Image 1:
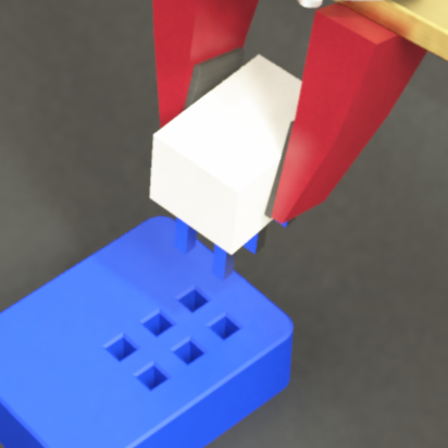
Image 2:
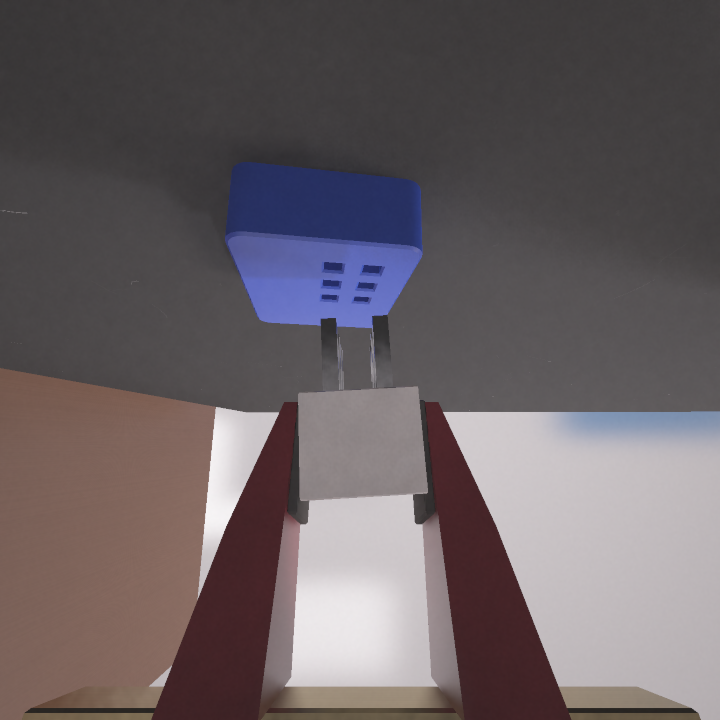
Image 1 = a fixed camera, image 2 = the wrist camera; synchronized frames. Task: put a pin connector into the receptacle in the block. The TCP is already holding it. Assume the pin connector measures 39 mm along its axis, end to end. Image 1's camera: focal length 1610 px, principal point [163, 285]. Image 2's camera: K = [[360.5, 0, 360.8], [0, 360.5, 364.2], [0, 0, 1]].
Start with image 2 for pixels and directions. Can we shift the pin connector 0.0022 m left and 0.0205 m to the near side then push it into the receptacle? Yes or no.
No. That move goes the wrong way. Swing the pin connector's rear end 3.8° left, pivoting on its leading end. Roll it 7.8° clockwise, as seen from its rear end. Shift the pin connector 0.0022 m left and 0.0205 m to the far side. Then guide it straight in.
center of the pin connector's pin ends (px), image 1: [235, 233]
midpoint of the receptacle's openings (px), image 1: [173, 336]
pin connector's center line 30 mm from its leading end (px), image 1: [245, 148]
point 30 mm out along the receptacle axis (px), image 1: [171, 257]
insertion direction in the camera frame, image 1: [0.02, 0.65, 0.76]
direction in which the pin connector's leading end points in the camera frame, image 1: [-0.05, 0.63, 0.78]
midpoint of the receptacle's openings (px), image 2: [348, 285]
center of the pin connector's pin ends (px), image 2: [355, 335]
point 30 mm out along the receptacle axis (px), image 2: [346, 372]
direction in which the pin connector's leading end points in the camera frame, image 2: [-0.06, -0.97, 0.23]
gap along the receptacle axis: 0.0236 m
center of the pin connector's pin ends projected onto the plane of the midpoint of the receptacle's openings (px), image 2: [356, 255]
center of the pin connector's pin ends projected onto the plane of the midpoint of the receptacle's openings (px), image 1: [234, 295]
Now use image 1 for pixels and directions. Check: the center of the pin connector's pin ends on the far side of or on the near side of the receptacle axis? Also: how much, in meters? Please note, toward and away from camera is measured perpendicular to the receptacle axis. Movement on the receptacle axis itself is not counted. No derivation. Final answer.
far side, 0.0135 m
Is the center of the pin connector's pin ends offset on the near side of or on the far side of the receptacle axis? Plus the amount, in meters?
far side, 0.0135 m
